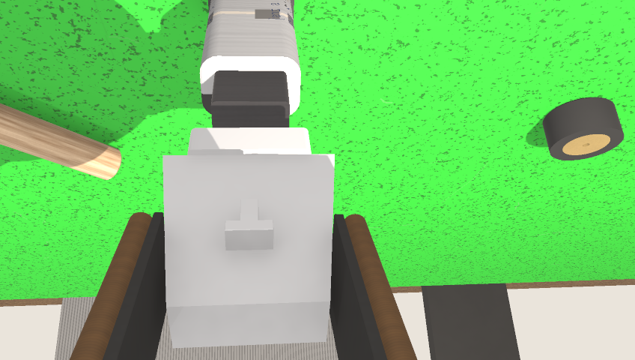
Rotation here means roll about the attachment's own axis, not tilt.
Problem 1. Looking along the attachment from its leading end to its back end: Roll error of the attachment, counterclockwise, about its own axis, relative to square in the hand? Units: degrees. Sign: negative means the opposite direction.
-1.7
